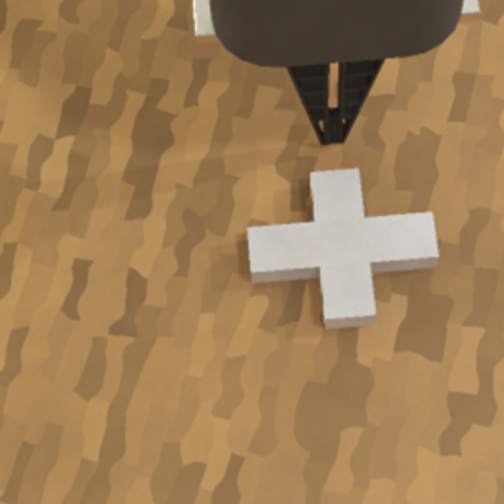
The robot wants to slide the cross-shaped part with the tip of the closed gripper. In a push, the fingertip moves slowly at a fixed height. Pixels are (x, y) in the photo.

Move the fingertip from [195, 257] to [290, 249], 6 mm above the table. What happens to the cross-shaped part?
It slides along with almost no turn.
